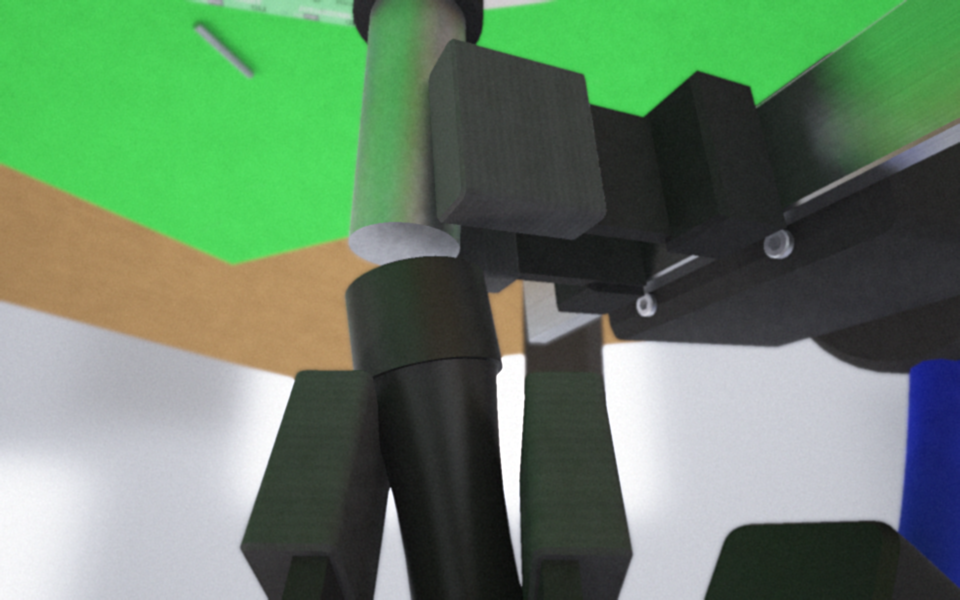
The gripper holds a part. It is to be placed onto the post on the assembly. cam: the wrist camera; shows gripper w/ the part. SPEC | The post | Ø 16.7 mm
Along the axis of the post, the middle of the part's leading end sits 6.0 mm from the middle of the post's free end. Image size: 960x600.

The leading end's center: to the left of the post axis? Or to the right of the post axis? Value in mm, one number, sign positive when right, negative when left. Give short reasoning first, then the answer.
Leading end at [415, 287], post at [404, 247]
Gap along the axis ≈ 6.0 mm
Pushed straight on, it lands at [417, 250]
Its miss has a component of 13.2 px right
Scale that way ≈ 6.64 px/mm
Offset = 13.2 / 6.64 = 2.0 mm
Final answer: 2.0
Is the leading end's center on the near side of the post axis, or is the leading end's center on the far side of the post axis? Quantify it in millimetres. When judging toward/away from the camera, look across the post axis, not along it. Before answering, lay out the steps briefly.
Leading end at [415, 287], post at [404, 247]
Gap along the axis ≈ 6.0 mm
Pushed straight on, it lands at [417, 250]
Its miss has a component of 2.5 px to the far side
Scale that way ≈ 2.75 px/mm
Offset = 2.5 / 2.75 = 0.9 mm
Final answer: Far side, 0.9 mm
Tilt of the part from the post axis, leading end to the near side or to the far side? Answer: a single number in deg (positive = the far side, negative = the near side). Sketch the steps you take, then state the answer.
If it were straight, the part would be seen about 69° from end-on
It's seen about 67° from end-on
Its tail end leans 69 - 67 = 2° to the near side, so its leading end points to the far side
Final answer: 2
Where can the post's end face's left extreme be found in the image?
[348, 243]
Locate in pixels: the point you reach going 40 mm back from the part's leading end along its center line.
[463, 577]
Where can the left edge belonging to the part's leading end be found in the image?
[344, 295]
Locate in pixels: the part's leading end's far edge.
[414, 312]
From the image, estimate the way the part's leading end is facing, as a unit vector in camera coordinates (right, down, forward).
[-0.19, -0.91, 0.36]
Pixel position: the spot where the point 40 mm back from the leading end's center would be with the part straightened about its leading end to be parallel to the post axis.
[399, 582]
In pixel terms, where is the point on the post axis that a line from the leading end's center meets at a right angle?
[402, 284]
